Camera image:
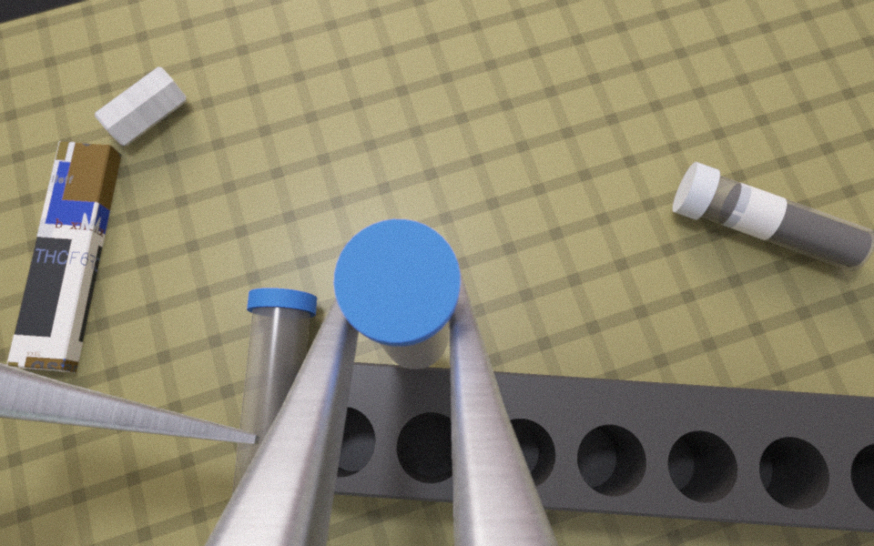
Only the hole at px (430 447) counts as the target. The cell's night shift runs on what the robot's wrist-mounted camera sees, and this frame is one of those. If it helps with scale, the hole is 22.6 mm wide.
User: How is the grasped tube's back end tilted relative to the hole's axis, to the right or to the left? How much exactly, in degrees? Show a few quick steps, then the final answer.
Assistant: Leading end at [415, 336]
50 mm back along its center line: [406, 308]
If it were straight, that would be at [409, 306]
The difference has a component of 2.9 px to the left
At about 3.98 px/mm, that's 2.9 / 3.98 = 0.7 mm
Its back end leans asin(0.7 / 50) = 1° that way, so its leading end points to the right
Answer: left, 1°
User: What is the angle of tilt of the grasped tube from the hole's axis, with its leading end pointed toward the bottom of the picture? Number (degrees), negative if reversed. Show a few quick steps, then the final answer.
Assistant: Leading end at [415, 336]
50 mm back along its center line: [406, 308]
If it were straight, that would be at [409, 306]
The difference has a component of 1.1 px toward the bottom of the picture
At about 3.91 px/mm, that's 1.1 / 3.91 = 0.3 mm
Its back end leans asin(0.3 / 50) = 0° that way
Answer: 0
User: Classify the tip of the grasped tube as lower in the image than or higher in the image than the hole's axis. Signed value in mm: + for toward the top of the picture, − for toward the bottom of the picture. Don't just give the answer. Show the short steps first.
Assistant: Leading end at [415, 336], hole at [430, 447]
Gap along the axis ≈ 8.5 mm
Pushed straight in, it lands at [416, 340]
Its miss has a component of 107.2 px toward the top of the picture
Scale that way ≈ 3.05 px/mm
Offset = 107.2 / 3.05 = 35.1 mm
Answer: 35.1
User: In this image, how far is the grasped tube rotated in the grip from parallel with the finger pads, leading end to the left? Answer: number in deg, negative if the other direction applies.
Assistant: -1
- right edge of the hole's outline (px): [465, 447]
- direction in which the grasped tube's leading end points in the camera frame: [0.01, 0.24, 0.97]
